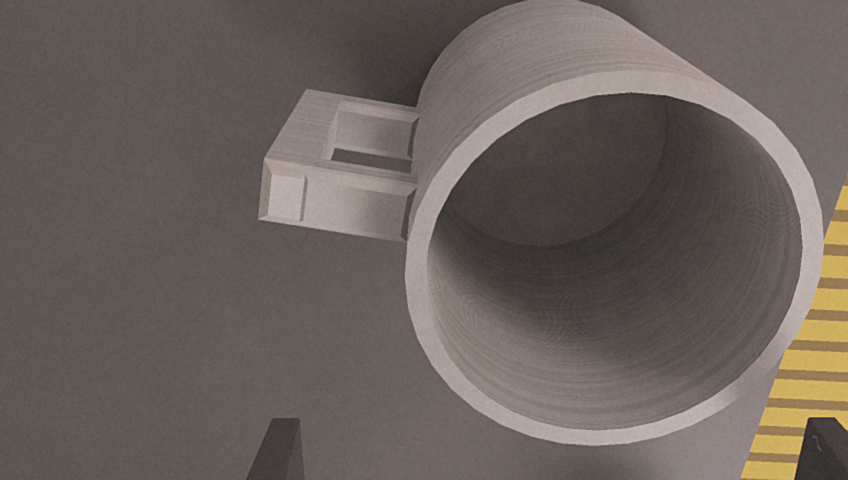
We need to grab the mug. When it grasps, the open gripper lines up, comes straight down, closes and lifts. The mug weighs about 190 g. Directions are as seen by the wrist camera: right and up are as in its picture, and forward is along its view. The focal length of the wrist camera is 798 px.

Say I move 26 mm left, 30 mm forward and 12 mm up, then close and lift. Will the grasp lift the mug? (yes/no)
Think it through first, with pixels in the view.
Open fingertips: (204, 369) and (612, 368)
Their height above the table: 66 mm
Way in: a finger hits the mug at (664, 433).
Answer: no

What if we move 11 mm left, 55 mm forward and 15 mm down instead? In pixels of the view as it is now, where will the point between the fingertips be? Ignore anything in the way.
(470, 462)

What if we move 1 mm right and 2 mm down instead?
(557, 475)

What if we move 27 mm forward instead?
(529, 427)
